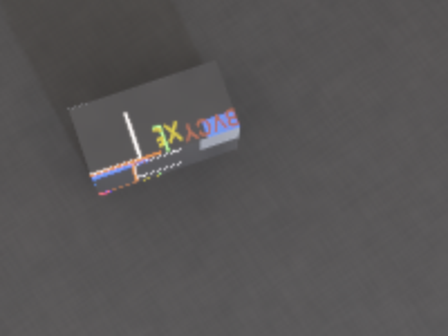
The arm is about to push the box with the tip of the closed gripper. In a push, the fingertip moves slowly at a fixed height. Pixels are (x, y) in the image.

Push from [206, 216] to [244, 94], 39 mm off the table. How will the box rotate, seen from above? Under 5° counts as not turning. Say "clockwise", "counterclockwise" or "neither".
counterclockwise

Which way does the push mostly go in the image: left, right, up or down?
up
